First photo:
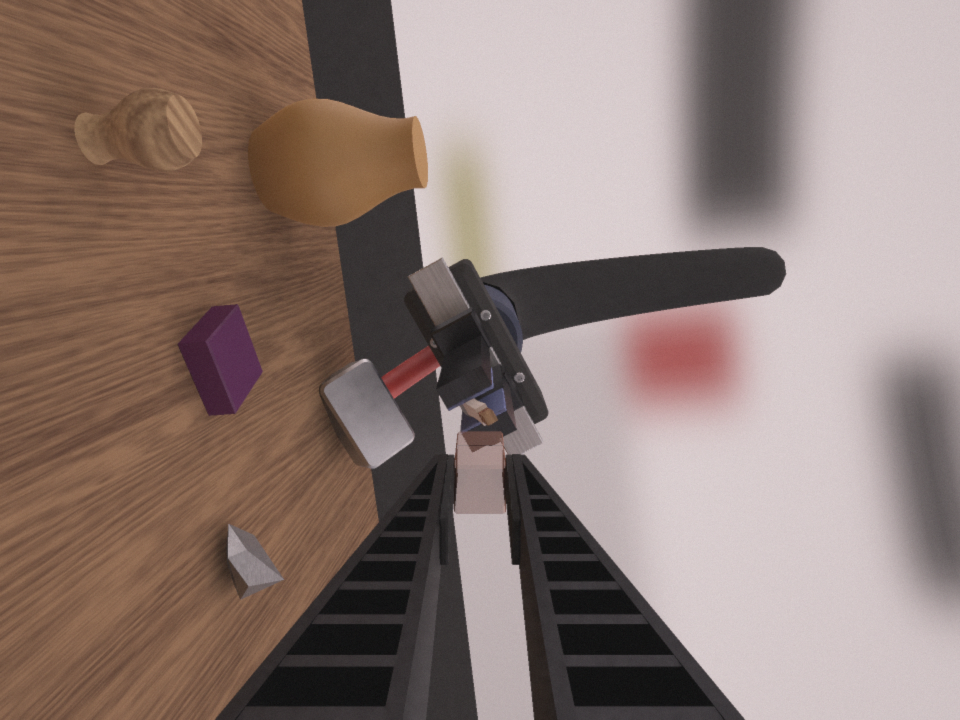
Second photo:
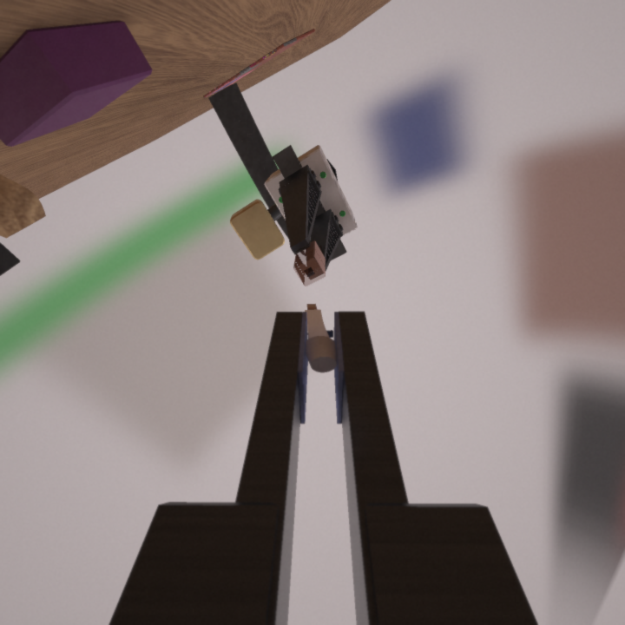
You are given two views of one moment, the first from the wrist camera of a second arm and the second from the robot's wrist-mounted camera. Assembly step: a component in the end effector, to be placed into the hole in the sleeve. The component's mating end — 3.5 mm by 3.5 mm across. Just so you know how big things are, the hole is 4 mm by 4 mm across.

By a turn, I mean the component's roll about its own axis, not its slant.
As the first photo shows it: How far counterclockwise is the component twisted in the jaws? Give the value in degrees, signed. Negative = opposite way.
-1
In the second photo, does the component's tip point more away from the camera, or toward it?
away
